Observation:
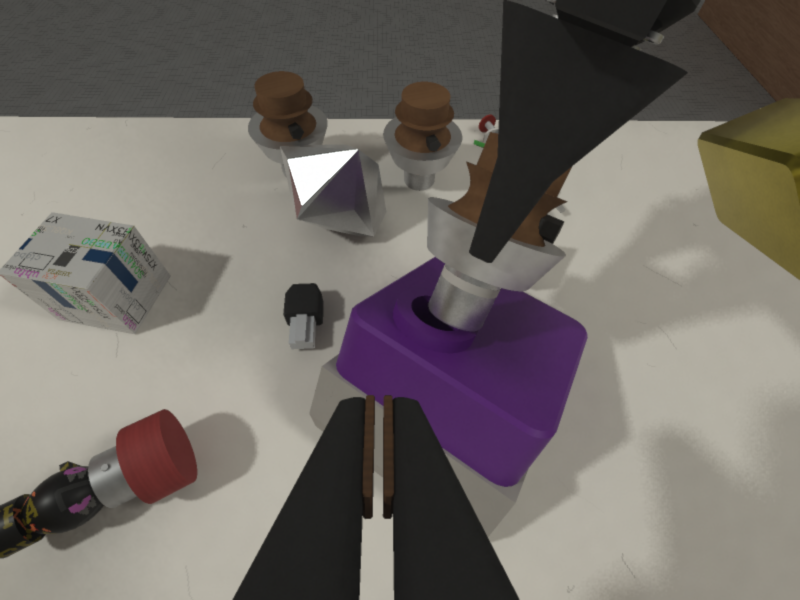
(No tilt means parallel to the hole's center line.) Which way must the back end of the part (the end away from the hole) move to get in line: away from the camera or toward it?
Toward it
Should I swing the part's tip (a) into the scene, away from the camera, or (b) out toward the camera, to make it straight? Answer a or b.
a
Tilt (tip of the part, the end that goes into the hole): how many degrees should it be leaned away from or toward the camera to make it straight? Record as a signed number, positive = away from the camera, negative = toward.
11°
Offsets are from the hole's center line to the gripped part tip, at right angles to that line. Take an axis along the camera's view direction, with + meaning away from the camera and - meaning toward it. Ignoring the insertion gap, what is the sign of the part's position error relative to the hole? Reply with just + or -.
-
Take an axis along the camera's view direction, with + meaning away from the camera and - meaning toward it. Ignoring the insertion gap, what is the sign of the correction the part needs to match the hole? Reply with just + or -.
+
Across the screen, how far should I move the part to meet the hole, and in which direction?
6 mm to the left
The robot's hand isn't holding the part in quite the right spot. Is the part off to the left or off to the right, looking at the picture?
It's off to the right.
